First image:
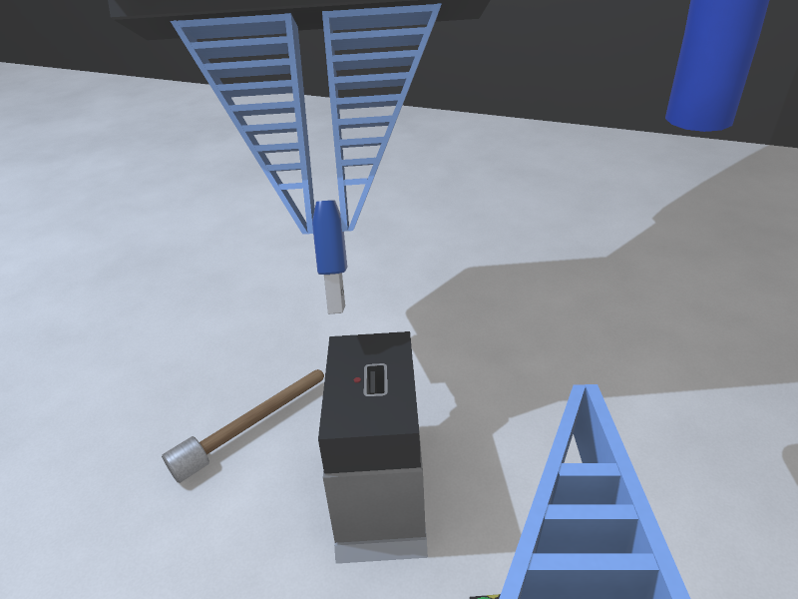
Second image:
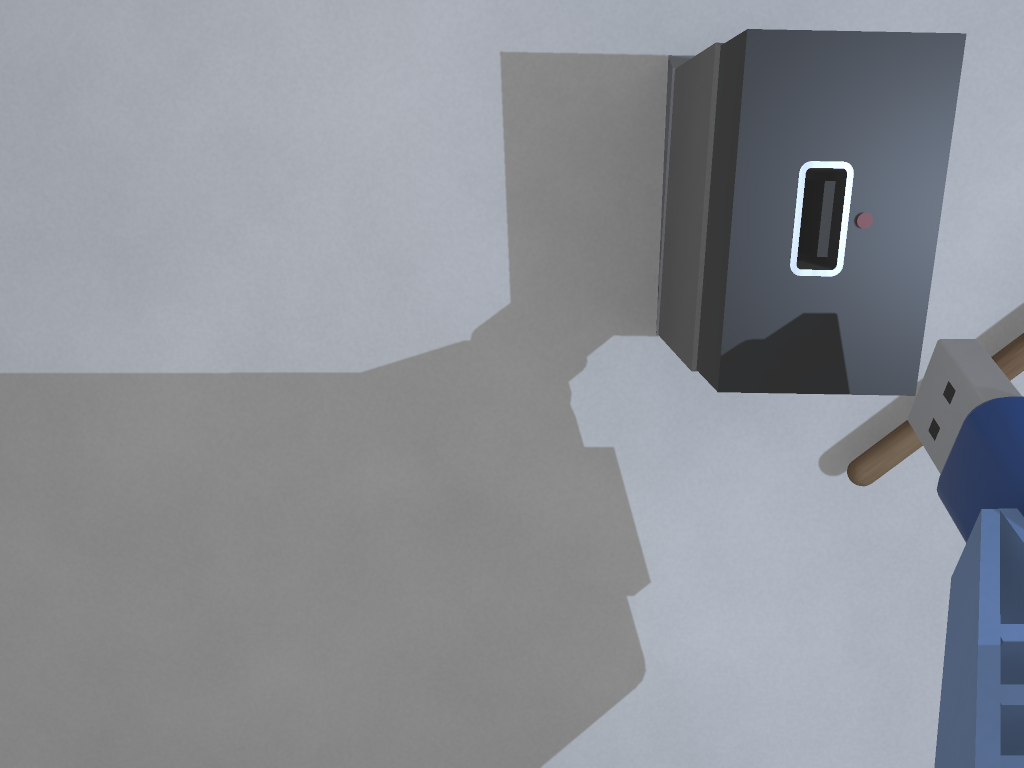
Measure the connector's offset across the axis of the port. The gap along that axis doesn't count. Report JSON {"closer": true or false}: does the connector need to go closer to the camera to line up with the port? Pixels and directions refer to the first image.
{"closer": true}
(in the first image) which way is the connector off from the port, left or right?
left
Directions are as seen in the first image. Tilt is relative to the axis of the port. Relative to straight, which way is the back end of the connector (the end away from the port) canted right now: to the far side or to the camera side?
Far side
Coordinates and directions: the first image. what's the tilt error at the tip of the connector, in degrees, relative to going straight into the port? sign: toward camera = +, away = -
+23.5°
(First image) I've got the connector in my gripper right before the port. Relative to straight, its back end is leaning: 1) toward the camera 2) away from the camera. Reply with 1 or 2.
2
